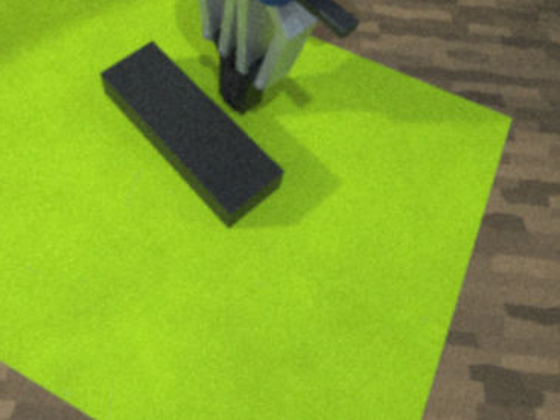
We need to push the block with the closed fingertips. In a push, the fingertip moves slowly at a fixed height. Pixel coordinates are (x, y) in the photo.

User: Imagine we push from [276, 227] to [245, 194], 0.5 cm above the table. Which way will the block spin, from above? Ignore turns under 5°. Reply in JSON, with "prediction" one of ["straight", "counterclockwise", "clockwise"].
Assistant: {"prediction": "straight"}
